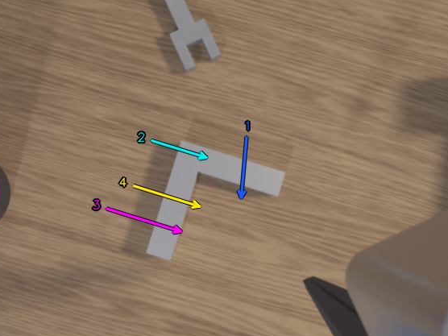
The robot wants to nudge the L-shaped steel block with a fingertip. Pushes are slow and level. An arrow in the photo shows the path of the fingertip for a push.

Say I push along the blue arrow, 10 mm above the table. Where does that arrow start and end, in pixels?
From (246, 137) to (241, 197)

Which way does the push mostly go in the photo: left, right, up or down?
down

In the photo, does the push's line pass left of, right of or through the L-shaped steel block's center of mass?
Right of it

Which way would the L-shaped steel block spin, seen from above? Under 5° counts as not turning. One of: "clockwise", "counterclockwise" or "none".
clockwise
